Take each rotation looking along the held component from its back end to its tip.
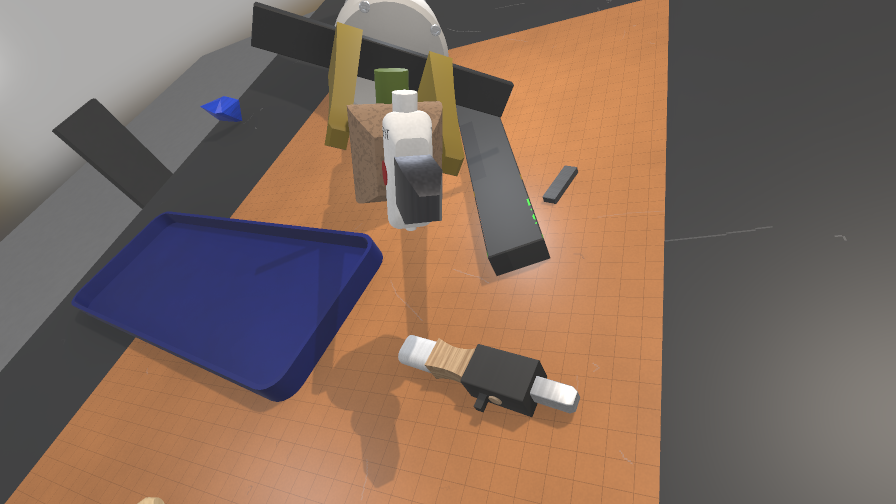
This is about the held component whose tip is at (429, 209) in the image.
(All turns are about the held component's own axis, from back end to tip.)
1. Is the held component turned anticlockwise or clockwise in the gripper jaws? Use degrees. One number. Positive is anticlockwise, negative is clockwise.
-16.3

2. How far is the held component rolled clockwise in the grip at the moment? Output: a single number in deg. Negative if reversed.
16.3
